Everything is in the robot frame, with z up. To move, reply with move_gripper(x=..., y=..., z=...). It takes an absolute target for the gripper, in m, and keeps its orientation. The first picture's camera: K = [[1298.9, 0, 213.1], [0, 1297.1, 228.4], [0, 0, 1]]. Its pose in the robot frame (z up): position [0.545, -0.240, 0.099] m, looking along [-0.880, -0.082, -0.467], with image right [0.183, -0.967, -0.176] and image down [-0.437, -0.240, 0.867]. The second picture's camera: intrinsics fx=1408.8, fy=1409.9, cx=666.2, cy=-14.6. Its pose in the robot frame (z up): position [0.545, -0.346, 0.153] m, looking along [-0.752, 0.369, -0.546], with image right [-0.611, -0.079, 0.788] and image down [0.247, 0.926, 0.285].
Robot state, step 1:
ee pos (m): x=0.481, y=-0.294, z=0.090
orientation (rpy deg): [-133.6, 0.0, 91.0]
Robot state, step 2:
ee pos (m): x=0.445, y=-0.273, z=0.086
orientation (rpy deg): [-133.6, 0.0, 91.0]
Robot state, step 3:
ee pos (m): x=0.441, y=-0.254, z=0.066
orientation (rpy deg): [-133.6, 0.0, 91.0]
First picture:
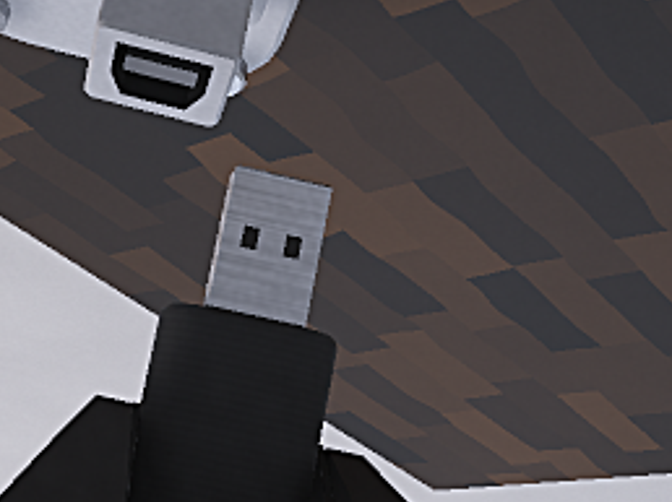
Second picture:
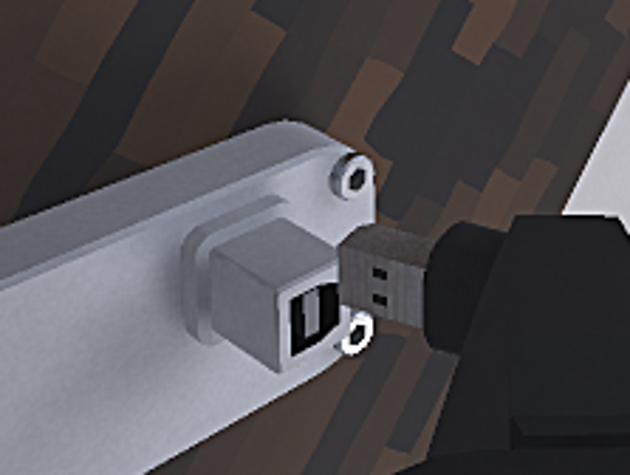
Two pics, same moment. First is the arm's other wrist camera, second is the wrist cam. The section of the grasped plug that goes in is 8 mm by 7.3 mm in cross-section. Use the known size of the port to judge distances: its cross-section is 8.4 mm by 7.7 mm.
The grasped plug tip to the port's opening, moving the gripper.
move_gripper(x=0.441, y=-0.242, z=0.059)

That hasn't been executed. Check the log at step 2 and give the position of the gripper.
x=0.445, y=-0.273, z=0.086

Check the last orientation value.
[-133.6, 0.0, 91.0]
